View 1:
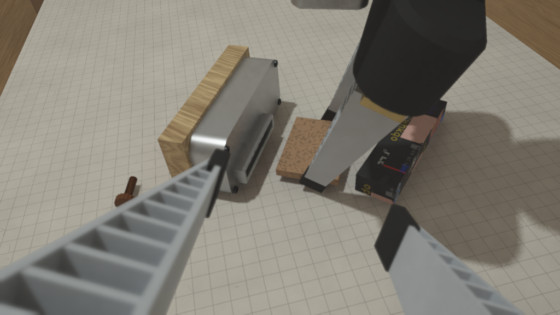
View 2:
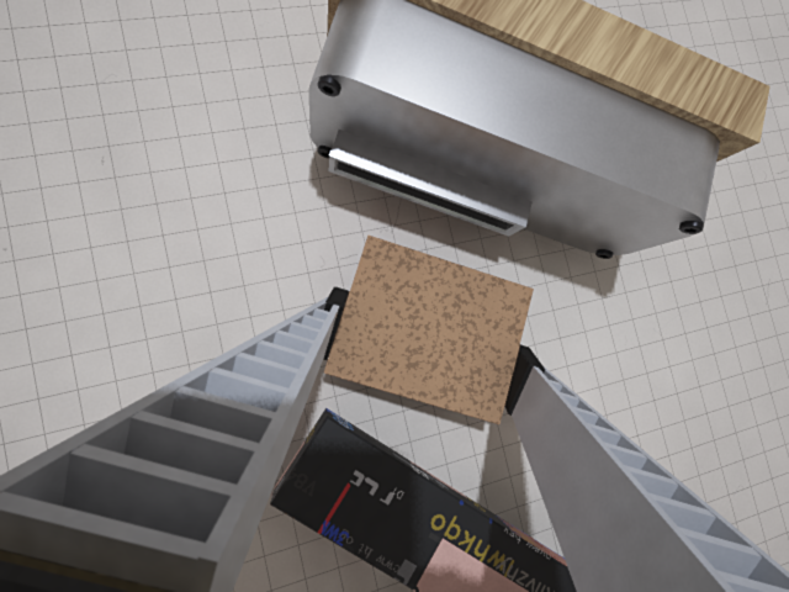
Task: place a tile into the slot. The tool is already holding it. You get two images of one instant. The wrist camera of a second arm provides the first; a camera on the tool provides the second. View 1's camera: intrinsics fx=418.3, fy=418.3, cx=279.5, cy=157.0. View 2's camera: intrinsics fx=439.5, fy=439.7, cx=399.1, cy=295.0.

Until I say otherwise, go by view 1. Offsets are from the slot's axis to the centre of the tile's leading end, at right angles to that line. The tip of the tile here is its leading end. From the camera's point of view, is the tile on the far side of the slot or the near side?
The far side
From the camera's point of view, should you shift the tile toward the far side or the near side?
The near side
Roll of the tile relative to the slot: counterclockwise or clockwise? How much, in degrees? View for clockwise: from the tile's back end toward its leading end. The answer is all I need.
counterclockwise, 3.4°
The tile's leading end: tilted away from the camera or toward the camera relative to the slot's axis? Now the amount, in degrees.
0.0°
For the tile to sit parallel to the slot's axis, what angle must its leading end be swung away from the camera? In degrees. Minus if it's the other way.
0.0
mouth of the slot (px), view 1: [260, 147]
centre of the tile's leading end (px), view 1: [286, 144]
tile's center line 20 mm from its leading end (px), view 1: [312, 148]
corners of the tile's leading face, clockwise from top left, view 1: [296, 116], [296, 122], [276, 175], [275, 169]
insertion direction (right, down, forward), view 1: [-0.95, -0.15, 0.26]
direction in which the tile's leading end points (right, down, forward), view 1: [-0.95, -0.15, 0.26]
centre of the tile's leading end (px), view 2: [450, 263]
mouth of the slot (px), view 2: [426, 198]
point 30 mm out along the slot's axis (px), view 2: [398, 290]
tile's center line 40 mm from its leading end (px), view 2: [415, 384]
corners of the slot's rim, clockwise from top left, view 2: [337, 161], [515, 226], [505, 232], [336, 171]
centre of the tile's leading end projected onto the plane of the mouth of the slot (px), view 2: [462, 221]
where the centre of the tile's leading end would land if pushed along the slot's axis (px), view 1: [267, 141]
